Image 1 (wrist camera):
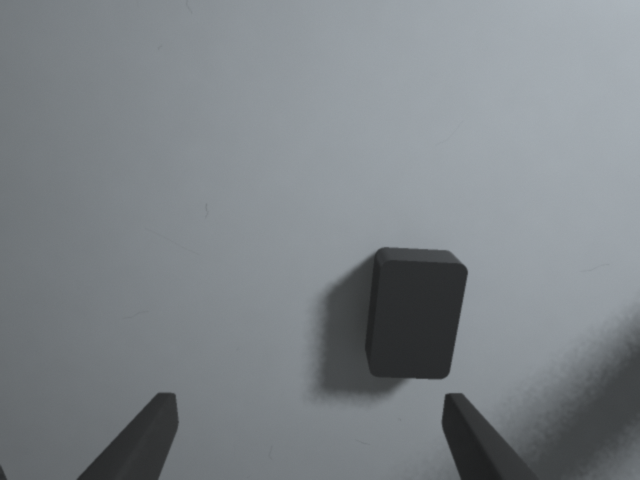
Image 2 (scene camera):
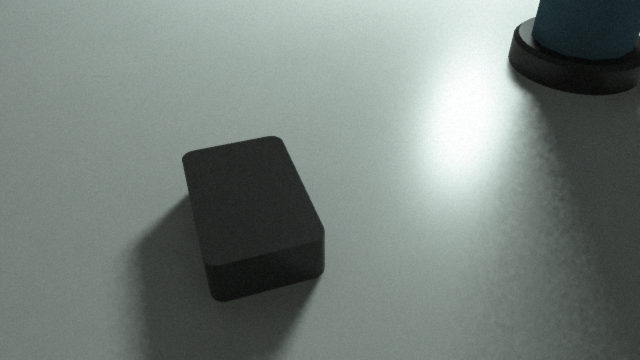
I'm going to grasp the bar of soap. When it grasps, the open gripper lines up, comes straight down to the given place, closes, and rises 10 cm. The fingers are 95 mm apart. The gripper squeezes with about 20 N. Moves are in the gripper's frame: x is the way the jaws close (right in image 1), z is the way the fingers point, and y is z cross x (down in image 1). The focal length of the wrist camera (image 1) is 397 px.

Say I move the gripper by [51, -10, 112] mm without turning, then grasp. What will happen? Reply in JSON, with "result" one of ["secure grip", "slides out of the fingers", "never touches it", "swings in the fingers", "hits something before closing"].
{"result": "secure grip"}

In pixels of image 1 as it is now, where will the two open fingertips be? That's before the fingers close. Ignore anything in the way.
[317, 267] and [470, 269]
